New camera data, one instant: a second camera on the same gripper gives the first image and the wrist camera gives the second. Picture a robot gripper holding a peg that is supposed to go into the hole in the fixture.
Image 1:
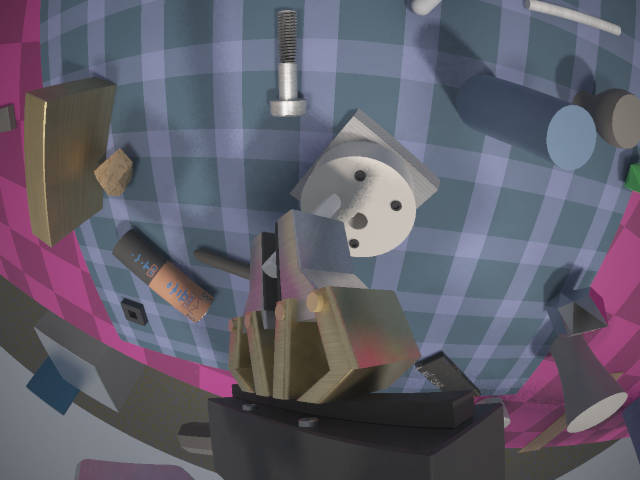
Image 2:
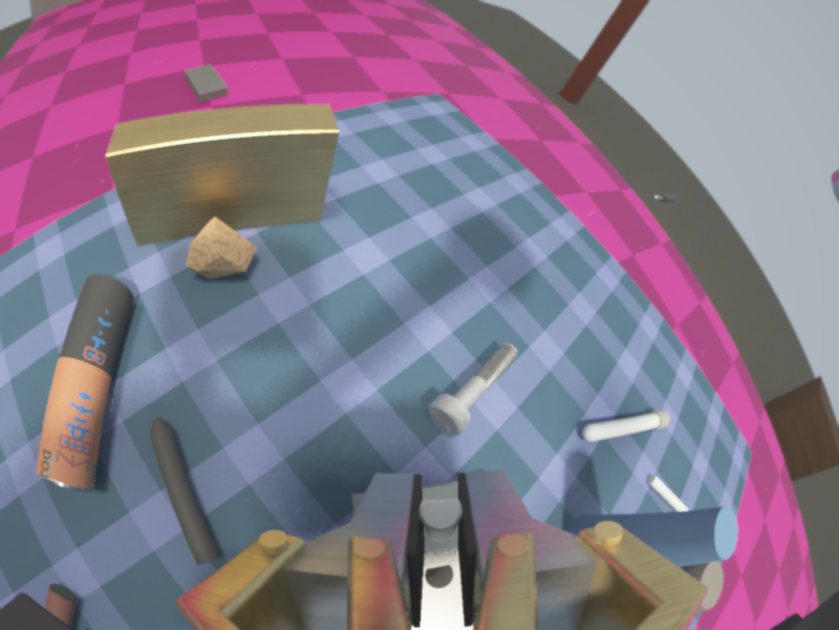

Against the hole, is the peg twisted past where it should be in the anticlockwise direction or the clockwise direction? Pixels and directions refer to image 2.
clockwise
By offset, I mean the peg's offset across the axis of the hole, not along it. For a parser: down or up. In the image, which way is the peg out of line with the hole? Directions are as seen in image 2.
up
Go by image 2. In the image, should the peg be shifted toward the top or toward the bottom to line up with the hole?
Toward the bottom
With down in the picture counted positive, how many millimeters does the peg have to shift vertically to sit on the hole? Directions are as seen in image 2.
14.2 mm
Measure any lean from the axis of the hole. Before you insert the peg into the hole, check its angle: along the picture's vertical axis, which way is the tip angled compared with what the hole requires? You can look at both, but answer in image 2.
Down
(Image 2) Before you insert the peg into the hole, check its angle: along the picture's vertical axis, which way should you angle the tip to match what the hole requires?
Up
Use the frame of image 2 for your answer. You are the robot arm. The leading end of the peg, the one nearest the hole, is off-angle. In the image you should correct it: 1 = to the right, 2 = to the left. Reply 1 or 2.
2
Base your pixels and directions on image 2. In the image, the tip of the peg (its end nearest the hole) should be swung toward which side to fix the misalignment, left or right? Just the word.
left
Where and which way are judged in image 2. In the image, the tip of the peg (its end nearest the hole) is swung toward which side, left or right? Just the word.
right
